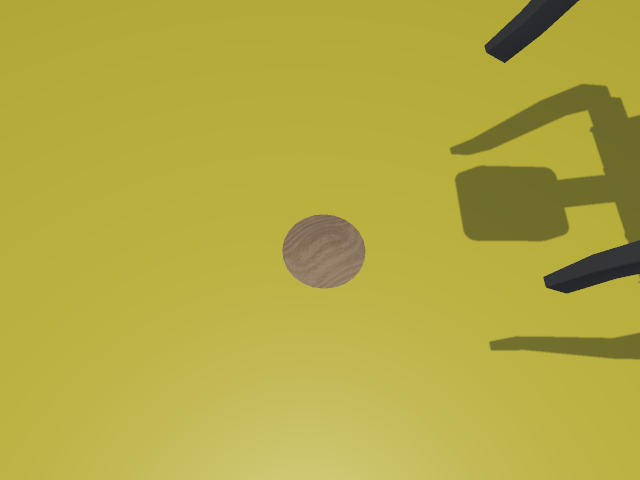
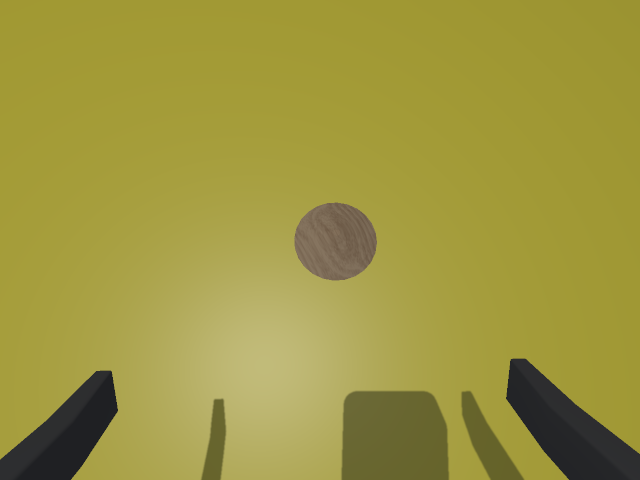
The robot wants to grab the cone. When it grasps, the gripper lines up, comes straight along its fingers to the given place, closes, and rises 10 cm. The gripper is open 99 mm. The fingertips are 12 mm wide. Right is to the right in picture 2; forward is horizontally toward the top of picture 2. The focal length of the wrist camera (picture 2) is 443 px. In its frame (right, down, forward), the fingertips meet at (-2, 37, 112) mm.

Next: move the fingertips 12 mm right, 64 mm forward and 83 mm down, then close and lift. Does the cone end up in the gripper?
No

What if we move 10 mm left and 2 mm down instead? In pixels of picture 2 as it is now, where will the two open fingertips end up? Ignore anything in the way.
(77, 391) and (464, 379)

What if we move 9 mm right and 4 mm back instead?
(148, 409) and (545, 397)

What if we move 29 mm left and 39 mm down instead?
(77, 392) and (375, 383)

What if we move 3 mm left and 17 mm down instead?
(130, 392) and (475, 381)
